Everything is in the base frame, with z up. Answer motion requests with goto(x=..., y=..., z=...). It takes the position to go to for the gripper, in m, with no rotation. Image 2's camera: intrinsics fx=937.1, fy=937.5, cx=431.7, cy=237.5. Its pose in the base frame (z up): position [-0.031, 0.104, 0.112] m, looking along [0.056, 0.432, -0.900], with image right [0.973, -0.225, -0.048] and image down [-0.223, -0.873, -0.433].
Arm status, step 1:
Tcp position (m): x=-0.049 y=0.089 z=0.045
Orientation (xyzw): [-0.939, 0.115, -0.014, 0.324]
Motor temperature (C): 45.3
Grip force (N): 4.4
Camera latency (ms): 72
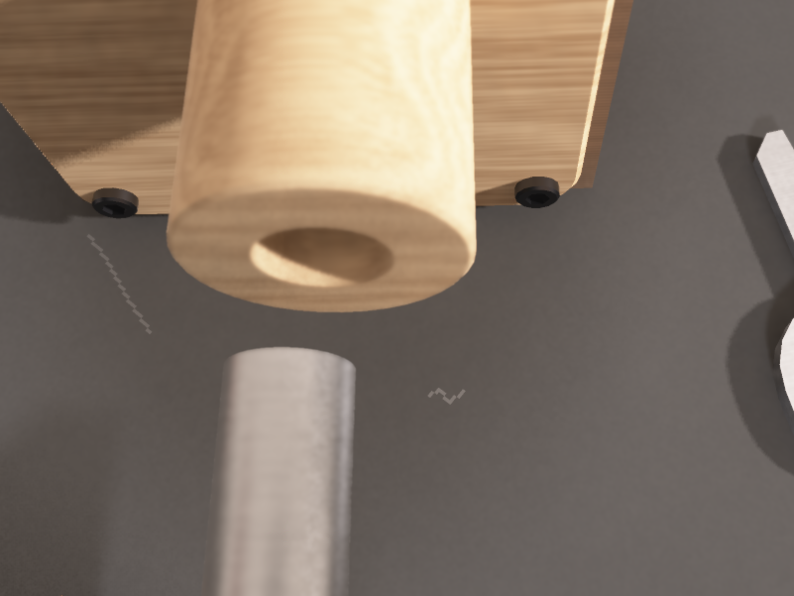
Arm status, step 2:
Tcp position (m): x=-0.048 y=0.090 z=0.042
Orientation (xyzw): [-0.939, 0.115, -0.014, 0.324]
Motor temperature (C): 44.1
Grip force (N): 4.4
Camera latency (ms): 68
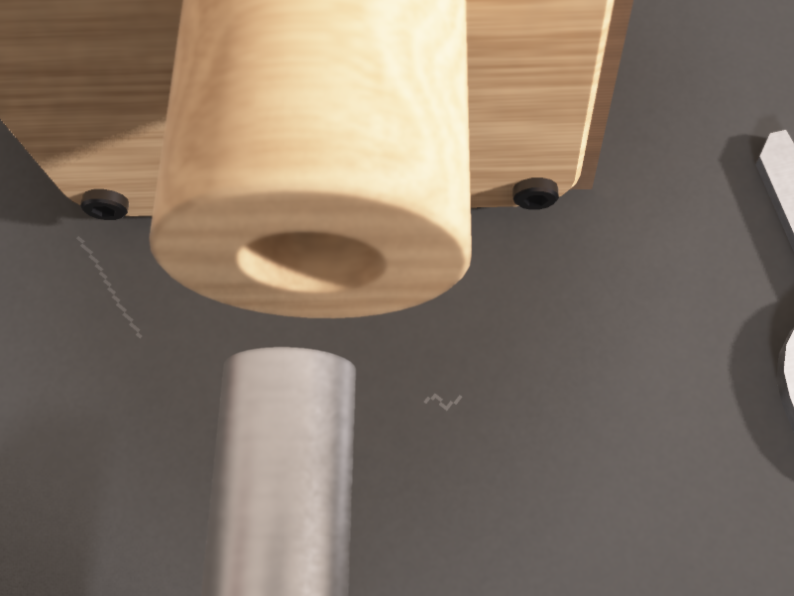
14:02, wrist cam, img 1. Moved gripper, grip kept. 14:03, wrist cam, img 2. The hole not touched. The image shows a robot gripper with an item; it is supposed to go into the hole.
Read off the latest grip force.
4.4 N

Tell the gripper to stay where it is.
goto(x=-0.048, y=0.090, z=0.042)
